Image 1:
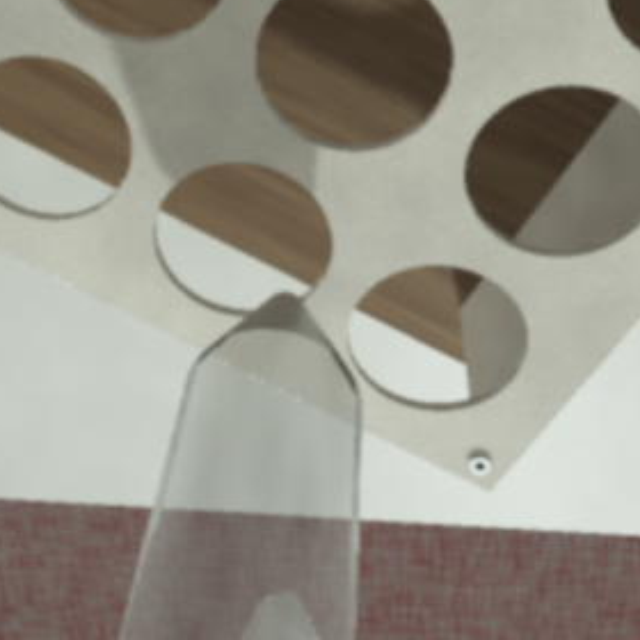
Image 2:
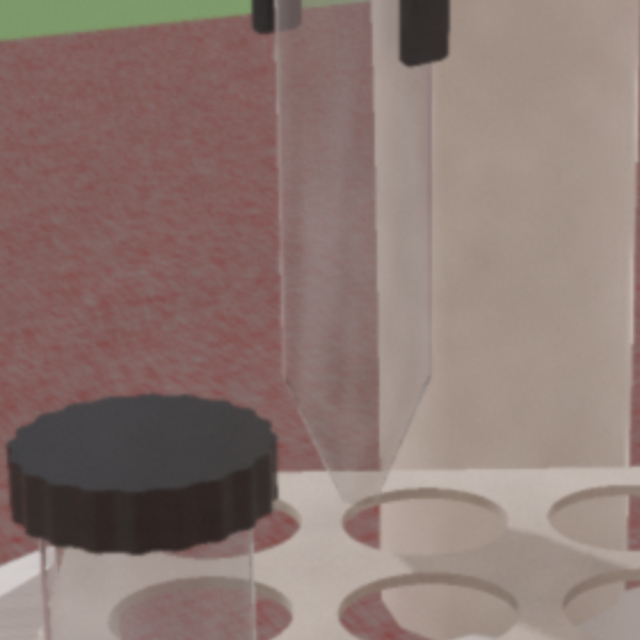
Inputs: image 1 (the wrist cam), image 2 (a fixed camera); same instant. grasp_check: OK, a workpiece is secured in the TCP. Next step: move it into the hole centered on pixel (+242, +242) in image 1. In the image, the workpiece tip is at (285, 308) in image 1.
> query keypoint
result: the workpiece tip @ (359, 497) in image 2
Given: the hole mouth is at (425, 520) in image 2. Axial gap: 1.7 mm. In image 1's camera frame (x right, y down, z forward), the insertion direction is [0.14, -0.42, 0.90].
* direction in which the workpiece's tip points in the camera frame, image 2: [-0.02, 0.95, 0.31]
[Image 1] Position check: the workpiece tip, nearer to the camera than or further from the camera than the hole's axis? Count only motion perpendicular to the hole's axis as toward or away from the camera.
further
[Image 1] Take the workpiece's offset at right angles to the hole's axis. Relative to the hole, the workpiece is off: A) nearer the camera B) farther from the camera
B
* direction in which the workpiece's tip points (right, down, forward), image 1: [0.14, -0.42, 0.90]
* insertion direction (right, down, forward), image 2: [-0.02, 0.95, 0.31]
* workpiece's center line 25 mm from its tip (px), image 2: (357, 367)
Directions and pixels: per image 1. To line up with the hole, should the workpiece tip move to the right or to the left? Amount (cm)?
0.9 cm left
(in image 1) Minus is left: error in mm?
9 mm
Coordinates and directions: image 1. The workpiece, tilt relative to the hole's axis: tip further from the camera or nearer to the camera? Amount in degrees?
0 degrees
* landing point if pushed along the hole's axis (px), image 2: (359, 506)
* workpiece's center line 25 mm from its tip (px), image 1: (271, 408)
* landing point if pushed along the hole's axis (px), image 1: (286, 302)
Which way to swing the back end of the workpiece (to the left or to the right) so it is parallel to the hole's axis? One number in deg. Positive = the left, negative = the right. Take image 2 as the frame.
0
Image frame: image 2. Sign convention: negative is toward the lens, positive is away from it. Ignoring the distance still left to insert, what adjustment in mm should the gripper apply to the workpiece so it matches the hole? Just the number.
-7
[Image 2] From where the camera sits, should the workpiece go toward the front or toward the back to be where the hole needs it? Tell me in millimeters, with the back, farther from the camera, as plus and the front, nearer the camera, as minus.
-7 mm
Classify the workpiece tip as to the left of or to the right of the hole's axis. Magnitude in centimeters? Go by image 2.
1.2 cm left
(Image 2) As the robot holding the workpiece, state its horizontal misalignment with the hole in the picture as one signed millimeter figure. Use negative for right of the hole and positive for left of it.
+12 mm
